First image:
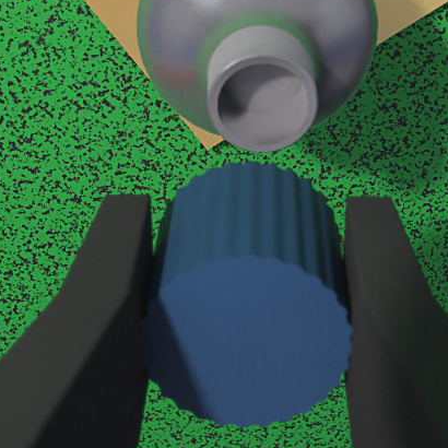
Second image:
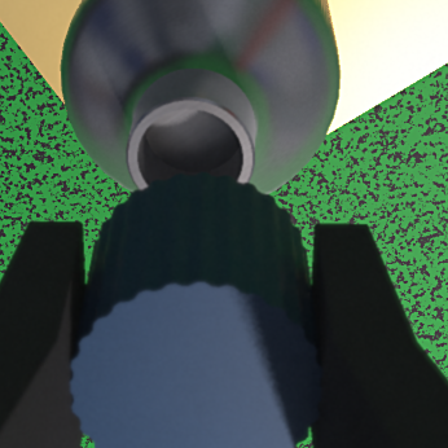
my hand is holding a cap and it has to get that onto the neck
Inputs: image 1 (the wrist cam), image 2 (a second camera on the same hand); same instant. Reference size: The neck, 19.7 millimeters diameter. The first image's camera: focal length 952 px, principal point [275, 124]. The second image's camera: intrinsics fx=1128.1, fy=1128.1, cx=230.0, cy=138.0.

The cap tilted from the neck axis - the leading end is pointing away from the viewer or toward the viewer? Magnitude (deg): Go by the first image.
Away, 2.4 deg
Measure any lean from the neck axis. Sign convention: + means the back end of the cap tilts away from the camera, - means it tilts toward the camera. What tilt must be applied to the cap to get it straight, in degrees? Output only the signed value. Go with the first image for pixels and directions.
+2.4
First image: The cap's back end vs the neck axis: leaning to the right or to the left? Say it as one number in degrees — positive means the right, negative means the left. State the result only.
-1.7
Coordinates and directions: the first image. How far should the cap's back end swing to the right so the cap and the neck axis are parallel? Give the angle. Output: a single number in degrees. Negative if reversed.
1.7
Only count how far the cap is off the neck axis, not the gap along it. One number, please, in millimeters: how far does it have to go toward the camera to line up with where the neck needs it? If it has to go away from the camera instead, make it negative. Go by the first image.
+2 mm
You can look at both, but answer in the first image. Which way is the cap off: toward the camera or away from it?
Away from the camera, 2 mm.
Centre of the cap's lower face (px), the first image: [248, 241]
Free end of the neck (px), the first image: [262, 105]
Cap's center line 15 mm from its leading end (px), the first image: [247, 304]
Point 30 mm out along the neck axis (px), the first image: [269, 195]
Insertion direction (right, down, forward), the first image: [-0.04, -0.47, 0.88]
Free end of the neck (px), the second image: [190, 158]
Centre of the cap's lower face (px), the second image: [199, 268]
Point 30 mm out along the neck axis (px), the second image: [177, 254]
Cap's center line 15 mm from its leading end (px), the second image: [197, 342]
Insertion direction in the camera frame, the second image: [0.02, -0.39, 0.92]
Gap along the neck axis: 38 mm
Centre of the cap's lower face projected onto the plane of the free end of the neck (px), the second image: [211, 142]
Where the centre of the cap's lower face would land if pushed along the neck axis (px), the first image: [245, 118]
